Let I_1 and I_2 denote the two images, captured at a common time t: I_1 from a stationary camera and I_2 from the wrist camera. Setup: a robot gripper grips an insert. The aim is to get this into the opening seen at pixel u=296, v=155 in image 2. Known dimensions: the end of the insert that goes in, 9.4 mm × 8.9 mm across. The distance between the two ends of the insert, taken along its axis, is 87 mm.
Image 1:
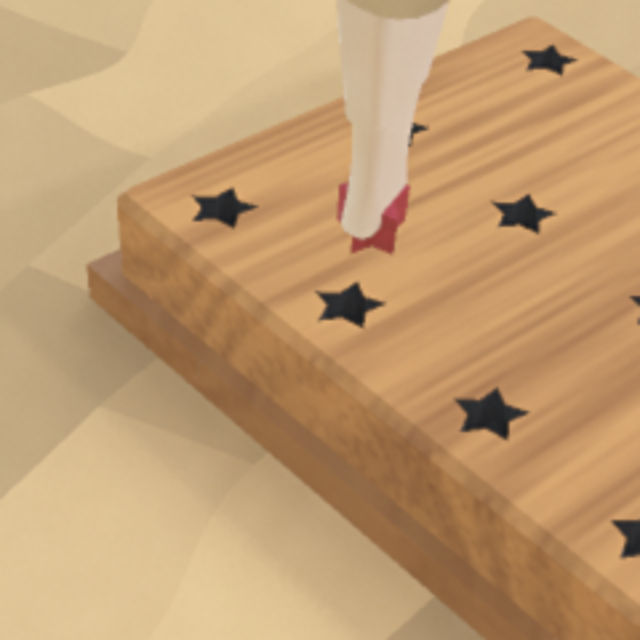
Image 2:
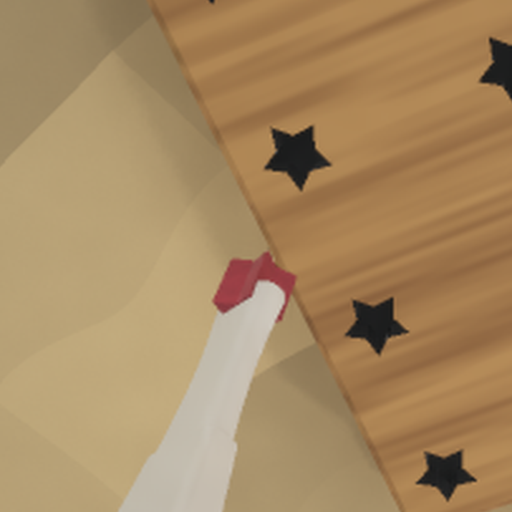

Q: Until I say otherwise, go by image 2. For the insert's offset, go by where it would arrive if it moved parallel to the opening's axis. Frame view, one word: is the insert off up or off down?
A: down

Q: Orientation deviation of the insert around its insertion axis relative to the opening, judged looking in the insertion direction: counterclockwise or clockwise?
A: counterclockwise

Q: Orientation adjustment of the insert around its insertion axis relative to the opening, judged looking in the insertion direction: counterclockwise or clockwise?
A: clockwise

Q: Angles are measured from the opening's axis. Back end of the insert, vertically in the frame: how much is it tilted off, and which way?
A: 21°, down

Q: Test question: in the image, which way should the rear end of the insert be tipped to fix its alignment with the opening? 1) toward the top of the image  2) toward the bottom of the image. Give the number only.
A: 1

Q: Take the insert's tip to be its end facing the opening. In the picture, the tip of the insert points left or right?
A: right

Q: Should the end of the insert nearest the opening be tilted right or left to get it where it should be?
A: left
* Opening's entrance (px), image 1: (348, 304)
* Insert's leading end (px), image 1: (371, 230)
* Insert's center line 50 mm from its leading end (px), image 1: (398, 4)
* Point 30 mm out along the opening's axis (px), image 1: (353, 139)
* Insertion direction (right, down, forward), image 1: [-0.11, 0.78, 0.62]
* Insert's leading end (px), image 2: (263, 274)
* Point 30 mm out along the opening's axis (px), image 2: (254, 205)
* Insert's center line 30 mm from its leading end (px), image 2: (198, 436)
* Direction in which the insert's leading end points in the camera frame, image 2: [0.10, -0.68, 0.73]
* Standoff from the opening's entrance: 23.0 mm
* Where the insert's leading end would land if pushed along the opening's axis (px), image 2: (293, 228)
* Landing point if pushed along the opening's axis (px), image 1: (366, 356)

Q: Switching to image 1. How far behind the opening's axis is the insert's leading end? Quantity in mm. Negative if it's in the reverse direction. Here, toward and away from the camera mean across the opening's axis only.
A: -11.6
